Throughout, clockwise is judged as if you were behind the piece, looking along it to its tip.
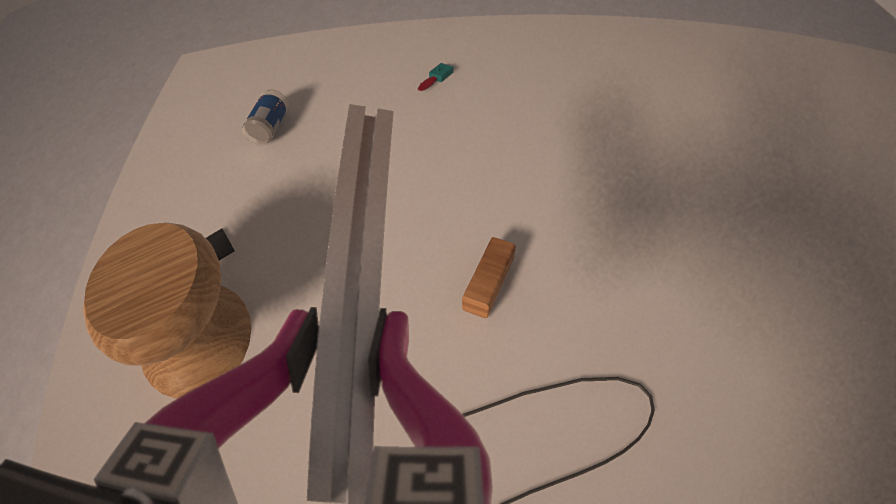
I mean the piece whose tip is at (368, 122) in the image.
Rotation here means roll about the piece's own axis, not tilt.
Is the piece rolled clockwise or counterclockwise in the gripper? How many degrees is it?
15 degrees clockwise

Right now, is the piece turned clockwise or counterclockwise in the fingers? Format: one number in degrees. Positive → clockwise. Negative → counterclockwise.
15
